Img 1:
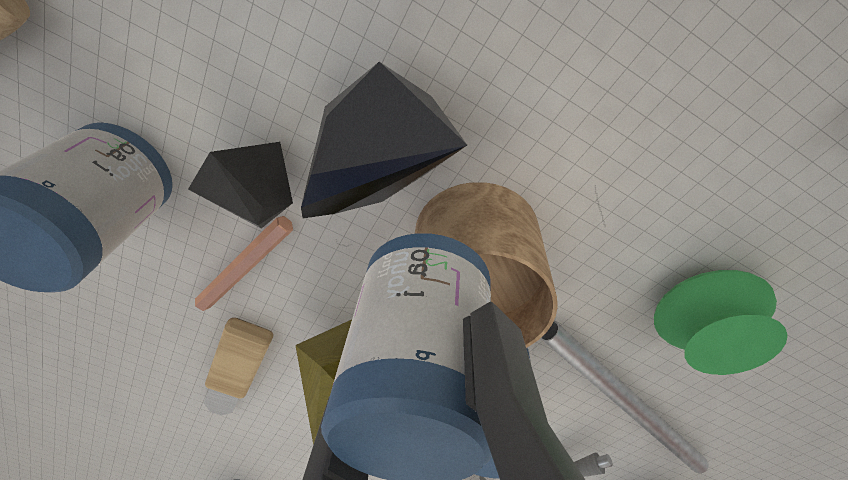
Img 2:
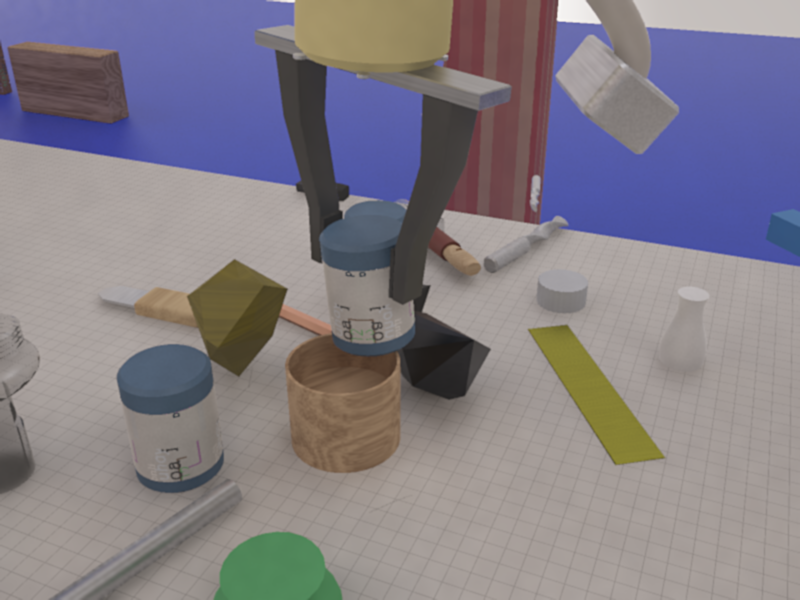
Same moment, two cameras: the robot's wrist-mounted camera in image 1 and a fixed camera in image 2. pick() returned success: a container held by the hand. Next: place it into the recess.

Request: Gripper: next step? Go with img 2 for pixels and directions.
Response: Swing the container's back end 4° right, pivoting on its leading end. Shift the container 14.6 mm left and 17.8 mm closer to the camera. Then guide it straight in.
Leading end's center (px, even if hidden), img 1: [428, 276]
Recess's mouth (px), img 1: [479, 309]
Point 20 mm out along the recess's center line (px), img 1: [481, 358]
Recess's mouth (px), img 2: [342, 361]
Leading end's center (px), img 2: [374, 337]
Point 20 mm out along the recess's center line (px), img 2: [341, 323]
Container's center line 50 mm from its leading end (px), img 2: [364, 238]
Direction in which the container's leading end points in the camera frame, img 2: [0.07, 0.88, 0.46]
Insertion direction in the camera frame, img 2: [0.00, 0.87, 0.49]
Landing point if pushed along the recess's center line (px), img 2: [374, 339]
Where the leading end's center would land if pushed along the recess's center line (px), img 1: [428, 273]
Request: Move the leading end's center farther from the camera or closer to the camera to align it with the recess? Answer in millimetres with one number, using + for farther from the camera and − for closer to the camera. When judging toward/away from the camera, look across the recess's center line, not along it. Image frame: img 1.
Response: 15.8
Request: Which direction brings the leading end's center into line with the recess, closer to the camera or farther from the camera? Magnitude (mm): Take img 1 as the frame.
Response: Farther, 15.8 mm
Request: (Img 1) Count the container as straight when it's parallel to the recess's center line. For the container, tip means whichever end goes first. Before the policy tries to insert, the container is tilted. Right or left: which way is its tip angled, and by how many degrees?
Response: Right, 2 degrees
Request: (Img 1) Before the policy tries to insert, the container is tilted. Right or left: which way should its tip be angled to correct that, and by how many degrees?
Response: Left, 2 degrees
